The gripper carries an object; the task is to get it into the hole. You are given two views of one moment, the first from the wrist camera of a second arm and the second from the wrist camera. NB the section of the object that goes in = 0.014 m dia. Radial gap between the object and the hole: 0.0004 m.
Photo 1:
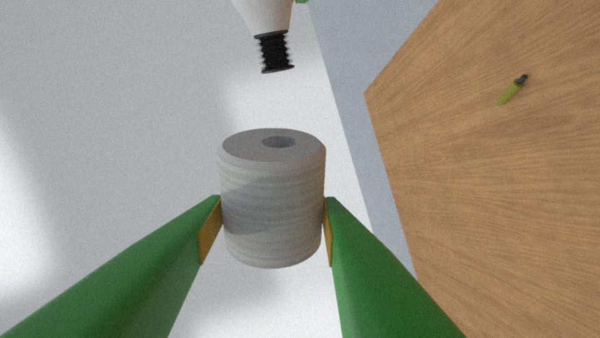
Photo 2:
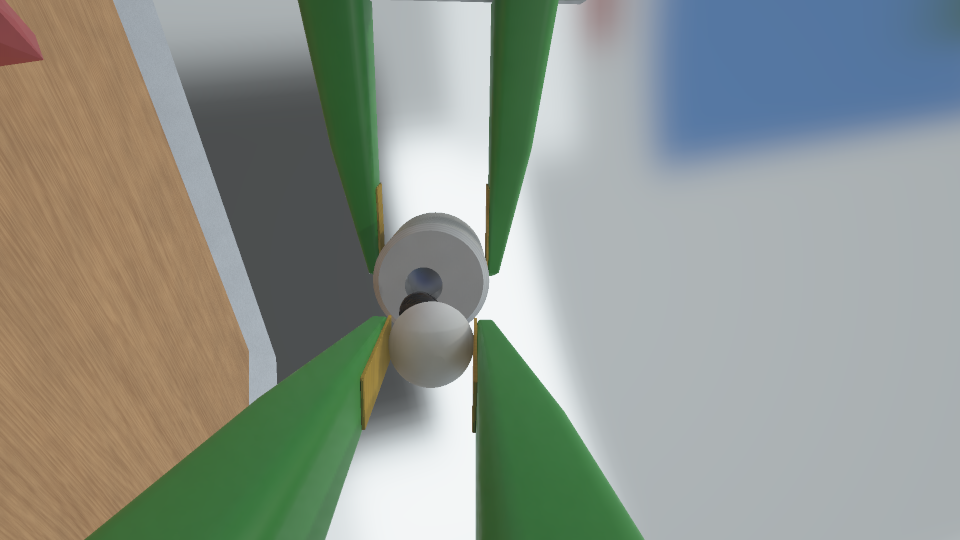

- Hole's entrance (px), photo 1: [279, 141]
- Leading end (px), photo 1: [278, 70]
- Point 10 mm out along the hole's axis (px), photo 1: [278, 118]
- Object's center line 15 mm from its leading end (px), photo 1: [270, 29]
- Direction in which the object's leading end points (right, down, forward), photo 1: [0.17, 0.92, 0.35]
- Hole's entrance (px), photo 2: [423, 285]
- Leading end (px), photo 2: [419, 310]
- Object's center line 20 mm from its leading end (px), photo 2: [427, 332]
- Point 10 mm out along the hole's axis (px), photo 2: [422, 292]
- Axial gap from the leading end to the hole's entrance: 29 mm
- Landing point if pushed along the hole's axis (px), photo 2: [424, 289]
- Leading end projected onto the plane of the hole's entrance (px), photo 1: [278, 140]
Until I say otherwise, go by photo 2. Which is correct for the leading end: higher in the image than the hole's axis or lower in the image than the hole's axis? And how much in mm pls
2 mm lower
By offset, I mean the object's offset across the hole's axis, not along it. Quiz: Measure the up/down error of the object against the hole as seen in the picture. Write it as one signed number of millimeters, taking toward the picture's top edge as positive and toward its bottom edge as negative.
-2 mm
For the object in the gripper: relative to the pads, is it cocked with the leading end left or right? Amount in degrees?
13 degrees left
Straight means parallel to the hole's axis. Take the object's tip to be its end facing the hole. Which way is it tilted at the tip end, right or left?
left
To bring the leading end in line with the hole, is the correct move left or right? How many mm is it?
0 mm
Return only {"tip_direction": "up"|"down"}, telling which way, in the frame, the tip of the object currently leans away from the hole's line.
{"tip_direction": "up"}
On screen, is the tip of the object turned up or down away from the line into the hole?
up
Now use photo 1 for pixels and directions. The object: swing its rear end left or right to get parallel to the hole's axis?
Right
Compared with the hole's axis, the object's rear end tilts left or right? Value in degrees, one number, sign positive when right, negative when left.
-11
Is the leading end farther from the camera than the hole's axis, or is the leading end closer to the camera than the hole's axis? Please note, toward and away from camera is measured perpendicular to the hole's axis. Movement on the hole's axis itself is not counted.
Farther
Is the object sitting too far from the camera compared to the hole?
Yes
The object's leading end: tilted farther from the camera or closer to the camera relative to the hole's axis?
Closer
